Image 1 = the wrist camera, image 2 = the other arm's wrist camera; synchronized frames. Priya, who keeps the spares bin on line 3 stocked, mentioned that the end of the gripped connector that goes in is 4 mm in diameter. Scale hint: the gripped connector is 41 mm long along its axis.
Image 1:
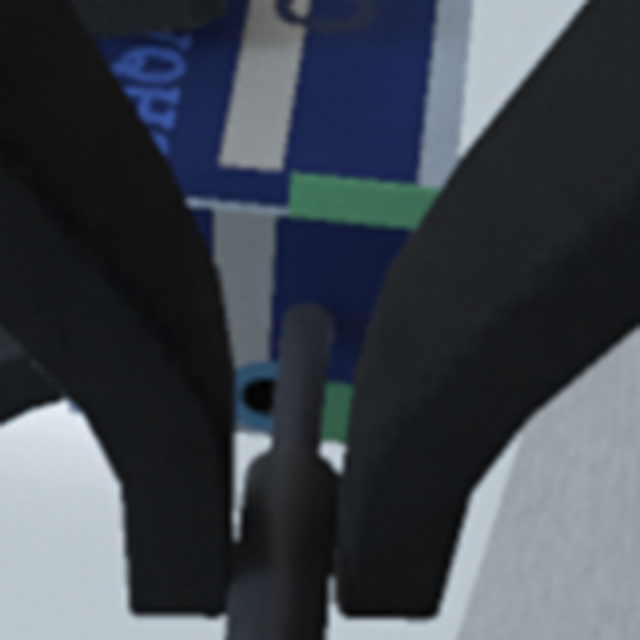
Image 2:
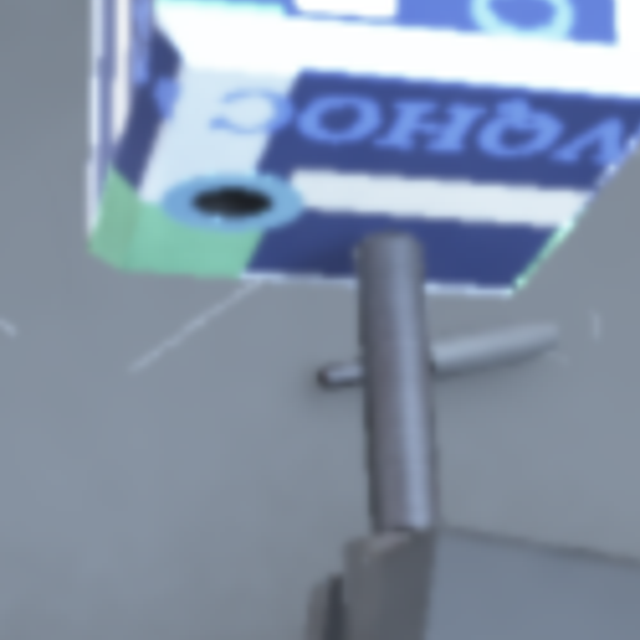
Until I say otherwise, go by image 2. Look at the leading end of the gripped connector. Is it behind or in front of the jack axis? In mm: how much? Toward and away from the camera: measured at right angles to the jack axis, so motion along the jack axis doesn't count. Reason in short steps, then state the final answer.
Image 2: leading end at (387, 239), jack at (232, 202)
Image 1: leading end at (308, 318), jack at (267, 397)
Let g be the gap along the axis, d the offset away from image 2's camera, and s the offset to the right in image 2
s ≈ 8.9 mm
In image 2 it looks 2.1 mm out along the axis: 0.92 g + 0.4 d - 0.02 s = 2.1
In image 1 it looks 2.3 mm across the axis (right is positive): 0.96 d - 0.28 s = 2.3
Solving: g = 0.3 mm, d = 5.0 mm
So: Behind, 5.0 mm
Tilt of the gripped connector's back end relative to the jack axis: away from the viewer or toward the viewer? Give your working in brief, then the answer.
Leading end at (387, 239)
10 mm back along its center line: (398, 405)
If it were straight, that would be at (391, 403)
The difference has a component of 2.3 px away from the viewer
At about 5.53 px/mm, that's 2.3 / 5.53 = 0.4 mm
Its back end leans asin(0.4 / 10) = 2° that way, so its leading end points toward the viewer
So: Away
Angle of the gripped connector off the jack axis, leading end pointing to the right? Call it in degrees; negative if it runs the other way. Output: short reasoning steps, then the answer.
Leading end at (387, 239)
10 mm back along its center line: (398, 405)
If it were straight, that would be at (391, 403)
The difference has a component of 7.0 px to the right
At about 17.61 px/mm, that's 7.0 / 17.61 = 0.4 mm
Its back end leans asin(0.4 / 10) = 2° that way, so its leading end points to the left
So: -2
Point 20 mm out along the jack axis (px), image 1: (238, 580)
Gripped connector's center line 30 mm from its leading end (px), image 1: (279, 604)
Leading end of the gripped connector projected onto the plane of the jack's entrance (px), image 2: (387, 234)
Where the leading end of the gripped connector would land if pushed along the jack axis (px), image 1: (308, 315)
